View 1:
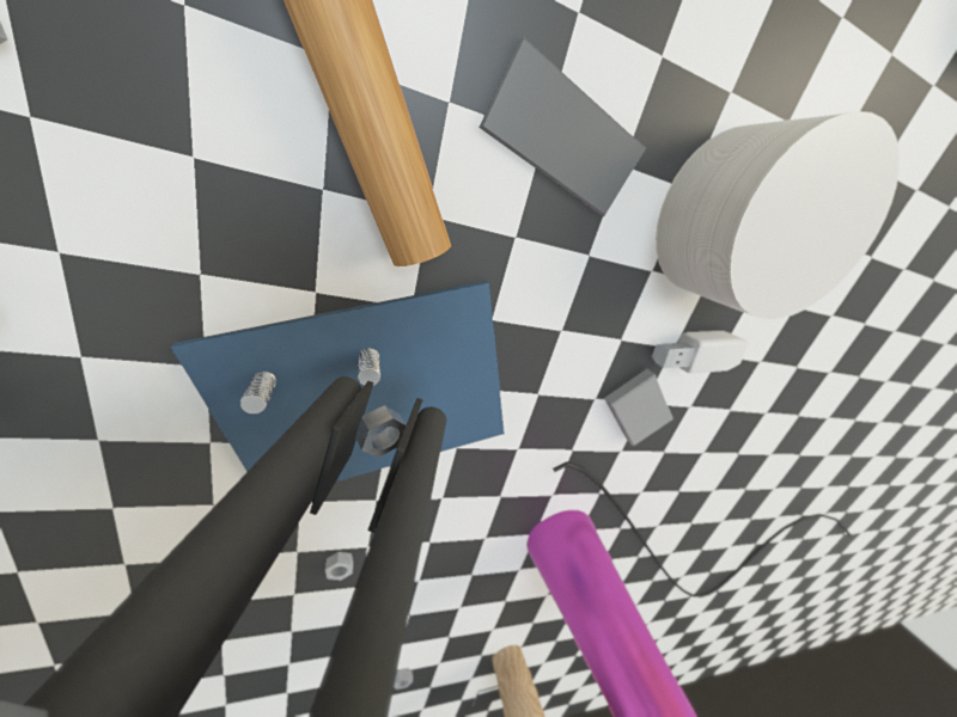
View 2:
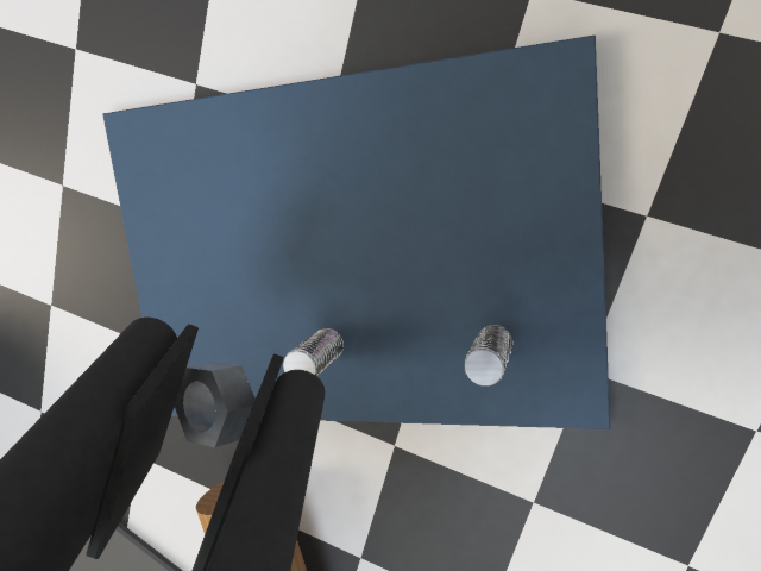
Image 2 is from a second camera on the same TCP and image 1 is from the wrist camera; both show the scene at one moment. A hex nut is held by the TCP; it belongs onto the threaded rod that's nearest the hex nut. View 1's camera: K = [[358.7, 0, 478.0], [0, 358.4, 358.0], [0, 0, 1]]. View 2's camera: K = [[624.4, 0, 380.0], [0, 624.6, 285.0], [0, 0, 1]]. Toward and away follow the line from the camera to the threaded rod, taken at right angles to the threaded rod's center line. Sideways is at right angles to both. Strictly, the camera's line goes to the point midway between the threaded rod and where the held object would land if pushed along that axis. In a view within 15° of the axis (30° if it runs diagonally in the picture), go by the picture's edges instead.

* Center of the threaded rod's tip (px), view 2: (298, 367)
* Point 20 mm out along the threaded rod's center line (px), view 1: (369, 421)
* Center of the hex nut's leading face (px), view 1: (377, 424)
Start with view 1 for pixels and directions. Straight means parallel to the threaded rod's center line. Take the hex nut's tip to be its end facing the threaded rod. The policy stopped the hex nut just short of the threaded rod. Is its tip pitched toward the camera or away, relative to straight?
Its tip is pitched toward the camera.
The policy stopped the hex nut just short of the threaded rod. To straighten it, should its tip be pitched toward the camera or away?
Its tip should be pitched away from the camera.
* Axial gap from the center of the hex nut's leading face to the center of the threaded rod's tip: 18.4 mm
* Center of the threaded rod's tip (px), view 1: (369, 377)
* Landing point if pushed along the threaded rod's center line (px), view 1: (375, 383)
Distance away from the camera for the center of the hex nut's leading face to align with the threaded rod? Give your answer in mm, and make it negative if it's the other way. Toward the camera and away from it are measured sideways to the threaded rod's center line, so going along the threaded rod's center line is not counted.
-2.0
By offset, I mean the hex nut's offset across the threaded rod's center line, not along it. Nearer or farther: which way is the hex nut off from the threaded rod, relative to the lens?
Farther
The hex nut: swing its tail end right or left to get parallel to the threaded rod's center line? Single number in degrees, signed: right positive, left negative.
-20.0
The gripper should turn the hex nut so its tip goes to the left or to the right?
So the tip goes to the right.
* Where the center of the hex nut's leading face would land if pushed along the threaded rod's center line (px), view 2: (290, 354)
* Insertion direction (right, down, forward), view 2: [0.30, -0.22, 0.93]
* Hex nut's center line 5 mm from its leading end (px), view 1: (385, 438)
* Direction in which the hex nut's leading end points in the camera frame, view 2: [0.59, -0.05, 0.80]
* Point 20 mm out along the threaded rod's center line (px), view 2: (234, 420)
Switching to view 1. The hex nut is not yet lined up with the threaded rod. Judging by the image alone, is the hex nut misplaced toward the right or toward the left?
Toward the right
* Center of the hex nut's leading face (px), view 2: (230, 399)
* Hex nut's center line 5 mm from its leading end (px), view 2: (199, 406)
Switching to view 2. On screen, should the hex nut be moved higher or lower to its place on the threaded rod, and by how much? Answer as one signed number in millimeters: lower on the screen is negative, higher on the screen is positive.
-2.5 mm
